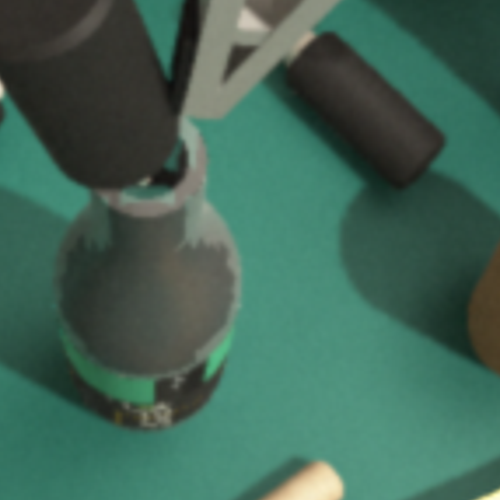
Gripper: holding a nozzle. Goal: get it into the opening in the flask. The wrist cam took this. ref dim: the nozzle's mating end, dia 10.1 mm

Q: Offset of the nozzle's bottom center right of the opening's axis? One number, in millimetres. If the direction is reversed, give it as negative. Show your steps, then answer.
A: Bottom at (141, 178), opening at (146, 159)
Gap along the axis ≈ 4.6 mm
Pushed straight in, it lands at (141, 191)
Its miss has a component of 5.8 px left
Scale that way ≈ 7.67 px/mm
Offset = 5.8 / 7.67 = 0.8 mm
Final answer: -0.8
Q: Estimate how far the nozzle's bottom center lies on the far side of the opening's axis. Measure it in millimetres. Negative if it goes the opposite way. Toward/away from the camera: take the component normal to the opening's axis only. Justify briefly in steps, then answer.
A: Bottom at (141, 178), opening at (146, 159)
Gap along the axis ≈ 4.6 mm
Pushed straight in, it lands at (141, 191)
Its miss has a component of 32.0 px closer to the camera
Scale that way ≈ 7.14 px/mm
Offset = 32.0 / 7.14 = 4.5 mm
Final answer: -4.5
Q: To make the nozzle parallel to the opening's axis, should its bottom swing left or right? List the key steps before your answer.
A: Bottom at (141, 178)
30 mm back along its center line: (85, 76)
If it were straight, that would be at (138, 71)
The difference has a component of 52.9 px left
At about 9.44 px/mm, that's 52.9 / 9.44 = 5.6 mm
Its top leans asin(5.6 / 30) = 11° that way, so its bottom points right
Final answer: Left
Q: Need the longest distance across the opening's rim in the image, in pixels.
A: 85
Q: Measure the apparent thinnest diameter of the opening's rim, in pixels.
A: 78
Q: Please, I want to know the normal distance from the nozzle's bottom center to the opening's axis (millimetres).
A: 4.5
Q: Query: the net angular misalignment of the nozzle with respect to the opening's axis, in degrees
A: 11
